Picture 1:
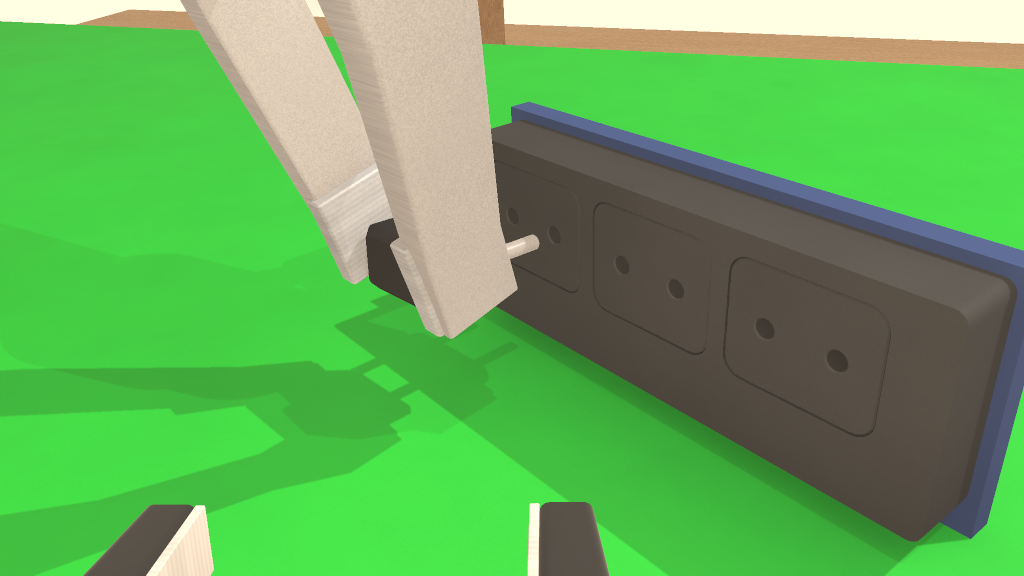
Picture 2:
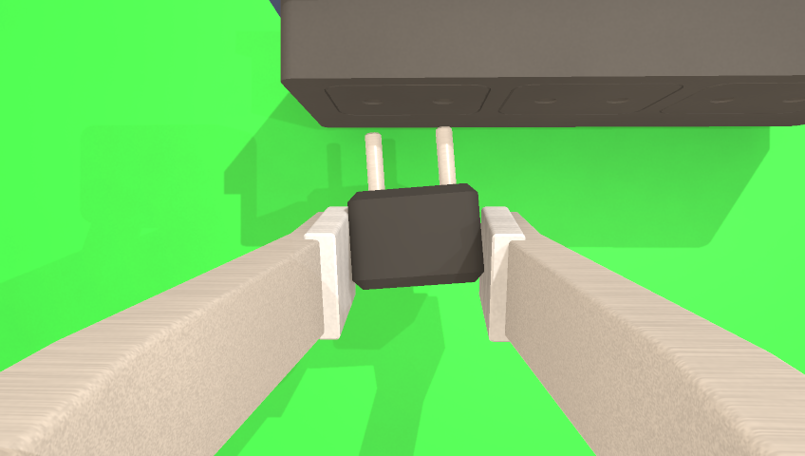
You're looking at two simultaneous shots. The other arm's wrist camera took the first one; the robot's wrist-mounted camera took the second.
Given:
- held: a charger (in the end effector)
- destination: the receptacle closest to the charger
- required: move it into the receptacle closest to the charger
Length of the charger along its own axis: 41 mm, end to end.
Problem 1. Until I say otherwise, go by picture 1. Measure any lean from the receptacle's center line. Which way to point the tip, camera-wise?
Toward the camera.

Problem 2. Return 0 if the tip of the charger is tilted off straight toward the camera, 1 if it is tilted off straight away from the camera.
1
